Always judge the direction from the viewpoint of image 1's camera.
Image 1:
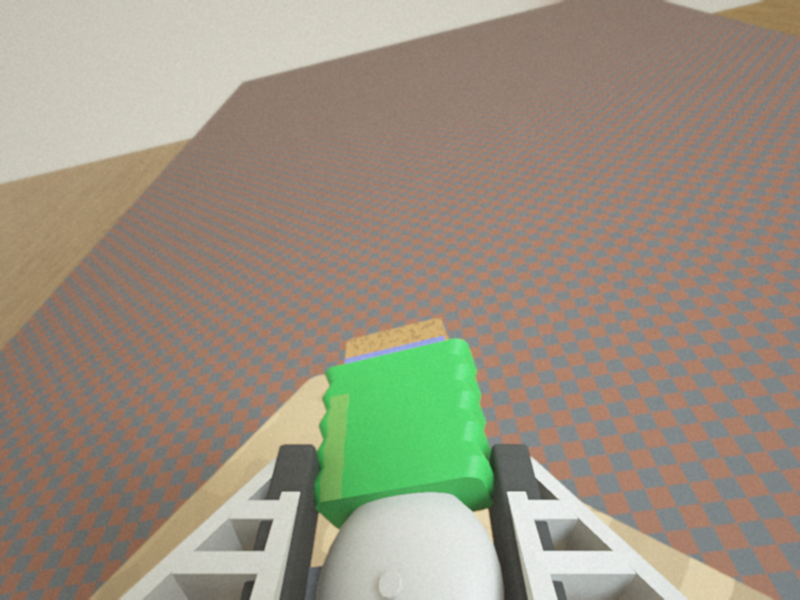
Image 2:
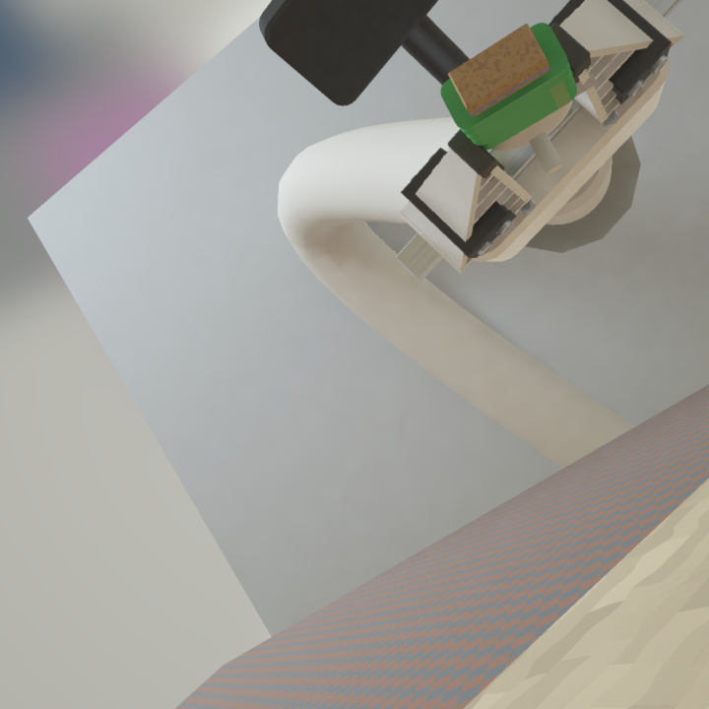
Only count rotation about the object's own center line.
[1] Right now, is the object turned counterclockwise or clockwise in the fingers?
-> counterclockwise
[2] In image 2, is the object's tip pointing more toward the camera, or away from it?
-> toward
